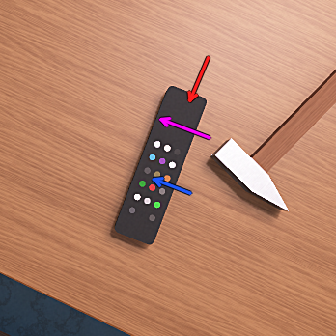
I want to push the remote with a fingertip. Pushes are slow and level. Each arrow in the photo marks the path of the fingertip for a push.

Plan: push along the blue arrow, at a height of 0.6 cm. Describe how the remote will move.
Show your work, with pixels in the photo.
The push goes from [190, 193] to [153, 179].
In the photo, it goes mostly left.
The center of mass is at [160, 164].
The push's line passes below the center of mass.
Pushing left, below the center of mass, turns it clockwise.
Answer: It slides, and turns clockwise by about 20° (seen from above).
